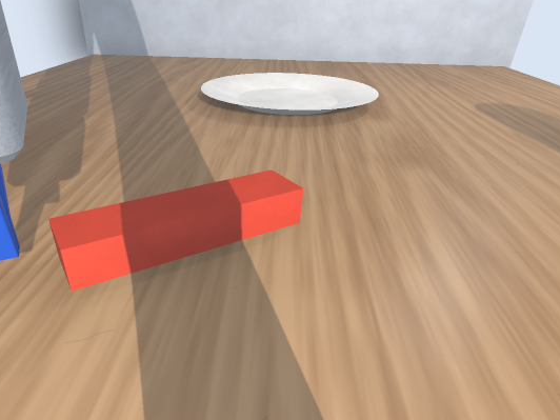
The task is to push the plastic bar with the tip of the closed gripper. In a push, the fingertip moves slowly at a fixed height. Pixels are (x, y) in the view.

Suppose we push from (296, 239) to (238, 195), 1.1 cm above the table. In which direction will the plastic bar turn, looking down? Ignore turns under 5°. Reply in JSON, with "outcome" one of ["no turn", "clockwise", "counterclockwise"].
{"outcome": "counterclockwise"}
